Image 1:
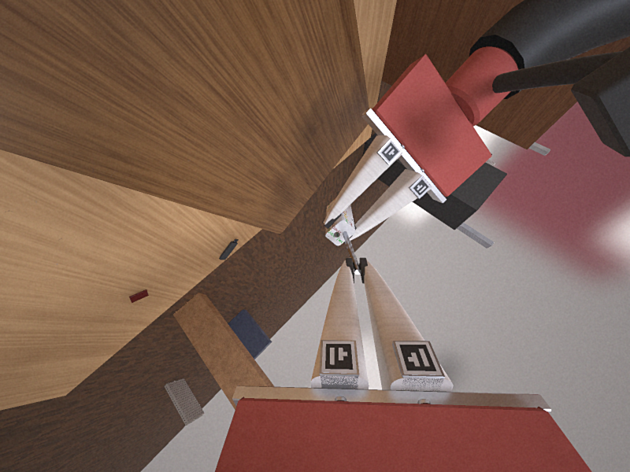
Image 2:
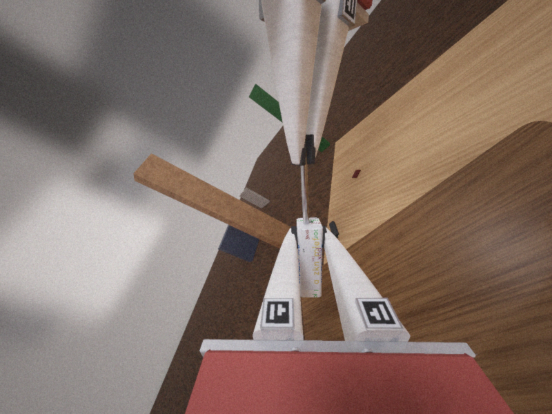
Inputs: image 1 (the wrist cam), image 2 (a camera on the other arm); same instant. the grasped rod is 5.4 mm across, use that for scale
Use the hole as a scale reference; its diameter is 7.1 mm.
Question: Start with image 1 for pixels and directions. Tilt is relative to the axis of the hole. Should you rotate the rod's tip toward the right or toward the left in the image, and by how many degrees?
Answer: Toward the right, 6°
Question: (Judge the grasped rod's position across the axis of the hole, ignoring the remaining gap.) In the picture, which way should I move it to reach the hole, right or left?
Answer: left
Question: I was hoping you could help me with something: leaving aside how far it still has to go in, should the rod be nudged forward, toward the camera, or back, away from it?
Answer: back
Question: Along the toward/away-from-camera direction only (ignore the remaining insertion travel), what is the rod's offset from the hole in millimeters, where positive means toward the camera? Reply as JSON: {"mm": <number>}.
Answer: {"mm": 2}
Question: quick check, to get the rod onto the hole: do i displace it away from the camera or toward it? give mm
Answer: away from the camera, 2 mm
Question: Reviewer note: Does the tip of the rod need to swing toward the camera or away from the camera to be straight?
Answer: The tip needs to swing 3° toward the camera.
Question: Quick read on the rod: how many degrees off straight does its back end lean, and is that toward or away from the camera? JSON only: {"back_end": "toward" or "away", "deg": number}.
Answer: {"back_end": "toward", "deg": 3}
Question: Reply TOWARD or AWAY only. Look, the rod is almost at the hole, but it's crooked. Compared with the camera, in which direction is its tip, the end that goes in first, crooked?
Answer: AWAY
